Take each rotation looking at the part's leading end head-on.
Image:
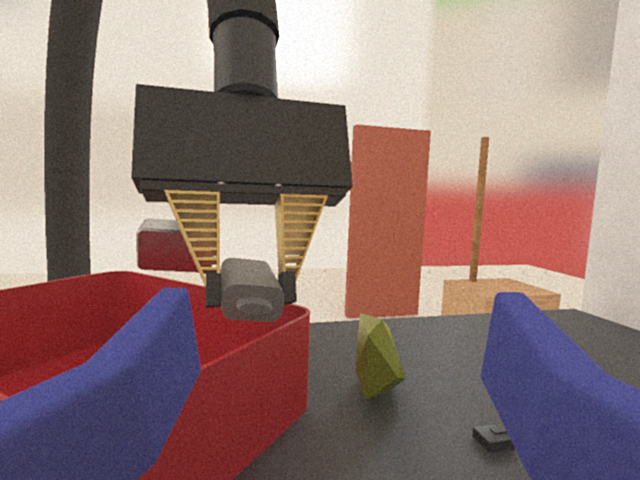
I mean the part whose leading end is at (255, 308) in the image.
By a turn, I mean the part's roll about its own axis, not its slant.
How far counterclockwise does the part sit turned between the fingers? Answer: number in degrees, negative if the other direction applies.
-7
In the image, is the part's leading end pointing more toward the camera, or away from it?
Toward
